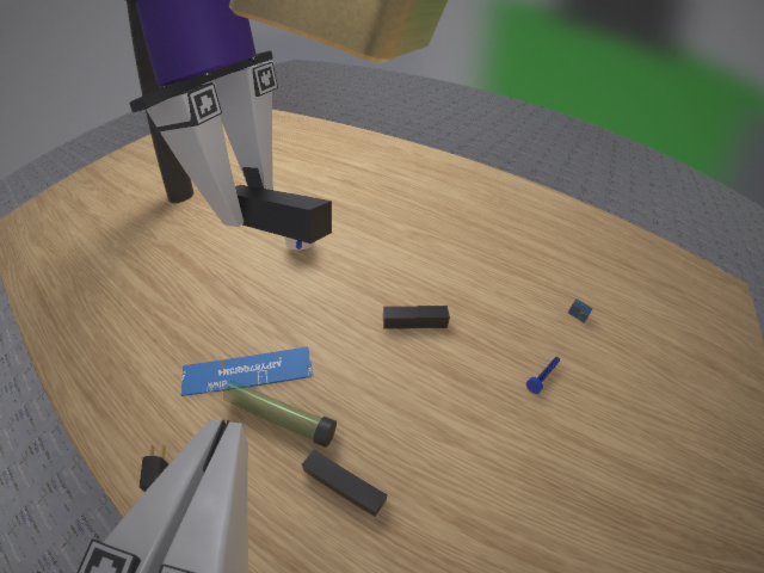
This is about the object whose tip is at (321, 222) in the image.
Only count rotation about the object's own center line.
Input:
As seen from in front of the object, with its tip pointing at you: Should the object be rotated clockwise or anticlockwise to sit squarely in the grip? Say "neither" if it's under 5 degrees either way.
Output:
anticlockwise
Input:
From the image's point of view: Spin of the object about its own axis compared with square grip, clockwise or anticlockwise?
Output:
clockwise
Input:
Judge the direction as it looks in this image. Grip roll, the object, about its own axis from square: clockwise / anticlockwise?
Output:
clockwise
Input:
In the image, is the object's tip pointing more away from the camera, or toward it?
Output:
toward
